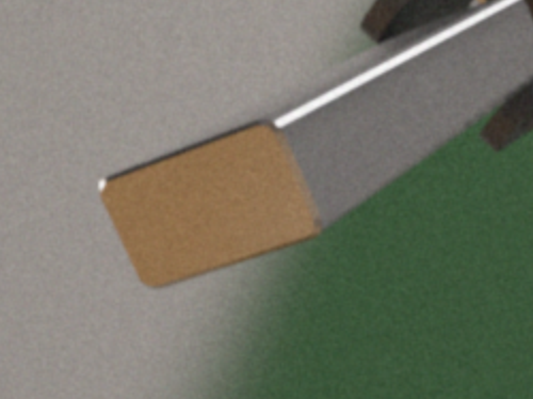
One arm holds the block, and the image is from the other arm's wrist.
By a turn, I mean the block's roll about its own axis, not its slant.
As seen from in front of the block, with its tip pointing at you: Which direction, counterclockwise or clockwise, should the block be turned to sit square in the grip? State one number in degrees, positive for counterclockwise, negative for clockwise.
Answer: 28

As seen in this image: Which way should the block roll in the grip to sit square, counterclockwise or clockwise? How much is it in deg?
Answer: counterclockwise, 28°

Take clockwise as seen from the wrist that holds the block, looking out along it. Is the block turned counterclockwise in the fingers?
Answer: yes

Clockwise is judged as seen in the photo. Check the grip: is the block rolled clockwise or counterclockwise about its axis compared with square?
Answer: clockwise
